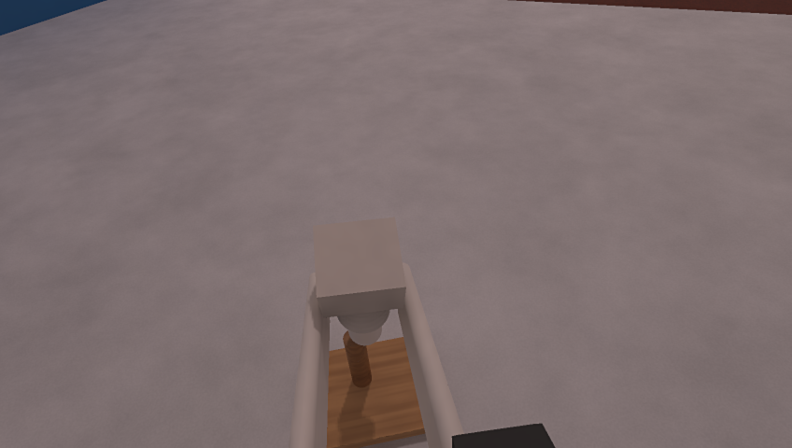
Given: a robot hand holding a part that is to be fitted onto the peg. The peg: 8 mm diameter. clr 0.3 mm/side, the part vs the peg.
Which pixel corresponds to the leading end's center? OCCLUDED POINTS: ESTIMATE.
[365, 329]

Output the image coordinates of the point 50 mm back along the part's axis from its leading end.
[359, 271]

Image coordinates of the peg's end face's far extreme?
[352, 328]

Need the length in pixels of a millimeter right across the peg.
2.8

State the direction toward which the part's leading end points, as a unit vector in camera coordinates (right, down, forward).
[-0.02, 0.51, 0.86]

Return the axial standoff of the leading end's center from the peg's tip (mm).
4 mm

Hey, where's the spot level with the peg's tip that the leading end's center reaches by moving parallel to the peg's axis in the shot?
[366, 335]

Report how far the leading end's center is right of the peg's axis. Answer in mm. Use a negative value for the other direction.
5

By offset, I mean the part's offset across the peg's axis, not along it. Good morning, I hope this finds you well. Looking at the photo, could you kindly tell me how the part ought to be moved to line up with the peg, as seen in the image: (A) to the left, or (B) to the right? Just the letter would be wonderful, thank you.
A

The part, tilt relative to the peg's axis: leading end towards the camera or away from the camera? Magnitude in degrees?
Away, 19 degrees

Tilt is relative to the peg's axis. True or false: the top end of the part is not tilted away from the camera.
True
